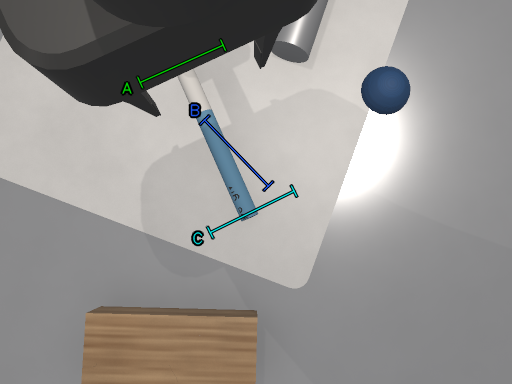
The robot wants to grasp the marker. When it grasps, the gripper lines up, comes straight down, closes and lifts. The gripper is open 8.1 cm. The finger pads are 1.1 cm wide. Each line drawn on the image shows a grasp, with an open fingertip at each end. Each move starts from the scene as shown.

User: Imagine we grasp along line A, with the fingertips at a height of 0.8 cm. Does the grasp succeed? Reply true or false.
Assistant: false

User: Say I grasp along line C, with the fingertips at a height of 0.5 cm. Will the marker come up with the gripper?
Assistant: Yes.
